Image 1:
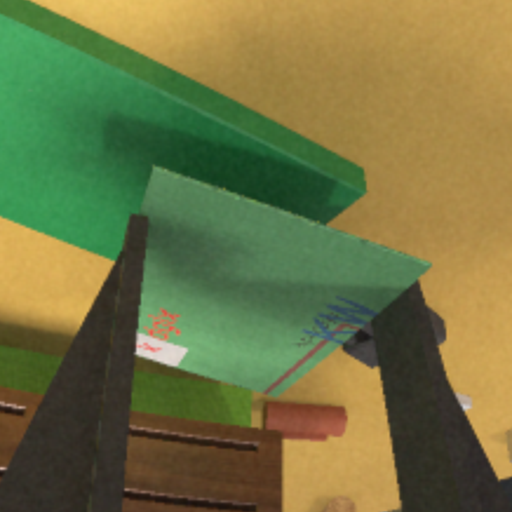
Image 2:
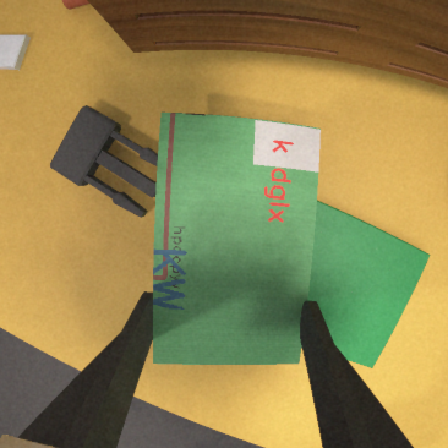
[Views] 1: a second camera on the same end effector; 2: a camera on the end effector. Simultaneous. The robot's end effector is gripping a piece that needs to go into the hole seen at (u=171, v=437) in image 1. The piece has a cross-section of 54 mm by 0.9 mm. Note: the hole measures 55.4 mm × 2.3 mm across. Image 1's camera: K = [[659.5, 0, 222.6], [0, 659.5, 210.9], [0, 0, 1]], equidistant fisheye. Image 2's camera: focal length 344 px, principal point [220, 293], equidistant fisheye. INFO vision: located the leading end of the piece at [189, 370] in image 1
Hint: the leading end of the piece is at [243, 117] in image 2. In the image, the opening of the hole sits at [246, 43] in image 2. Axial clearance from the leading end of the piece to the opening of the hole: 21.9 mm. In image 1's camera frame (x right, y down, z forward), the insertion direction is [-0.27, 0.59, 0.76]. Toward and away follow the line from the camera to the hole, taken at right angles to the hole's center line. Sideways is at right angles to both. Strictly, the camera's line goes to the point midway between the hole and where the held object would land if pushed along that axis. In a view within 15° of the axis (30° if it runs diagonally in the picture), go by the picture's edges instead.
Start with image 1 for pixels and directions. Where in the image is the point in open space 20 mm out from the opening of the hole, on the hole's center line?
[185, 415]
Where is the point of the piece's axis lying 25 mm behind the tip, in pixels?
[211, 340]
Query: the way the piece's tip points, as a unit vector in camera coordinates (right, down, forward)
[-0.27, 0.52, 0.81]
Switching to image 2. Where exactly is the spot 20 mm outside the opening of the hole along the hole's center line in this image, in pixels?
[243, 103]
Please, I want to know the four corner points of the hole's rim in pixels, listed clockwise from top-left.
[153, 42], [337, 52], [335, 54], [155, 45]
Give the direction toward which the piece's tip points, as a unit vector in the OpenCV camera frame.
[0.06, -0.97, -0.23]
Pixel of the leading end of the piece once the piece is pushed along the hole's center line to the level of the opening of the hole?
[246, 57]
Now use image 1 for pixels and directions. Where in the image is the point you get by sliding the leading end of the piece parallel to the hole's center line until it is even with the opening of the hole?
[173, 397]
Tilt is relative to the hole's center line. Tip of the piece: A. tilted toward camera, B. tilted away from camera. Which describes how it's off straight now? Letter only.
B
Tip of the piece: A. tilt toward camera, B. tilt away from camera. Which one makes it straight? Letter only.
A
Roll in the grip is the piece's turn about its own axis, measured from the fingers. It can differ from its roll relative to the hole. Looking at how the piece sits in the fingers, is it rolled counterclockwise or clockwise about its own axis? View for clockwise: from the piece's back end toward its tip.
clockwise
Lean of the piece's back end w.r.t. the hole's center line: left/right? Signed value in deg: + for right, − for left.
+2.7
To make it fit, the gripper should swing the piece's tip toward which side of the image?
Right
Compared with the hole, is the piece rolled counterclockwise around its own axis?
no
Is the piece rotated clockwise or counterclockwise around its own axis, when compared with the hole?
clockwise
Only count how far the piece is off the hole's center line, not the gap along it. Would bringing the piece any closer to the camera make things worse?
No
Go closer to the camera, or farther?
Closer.
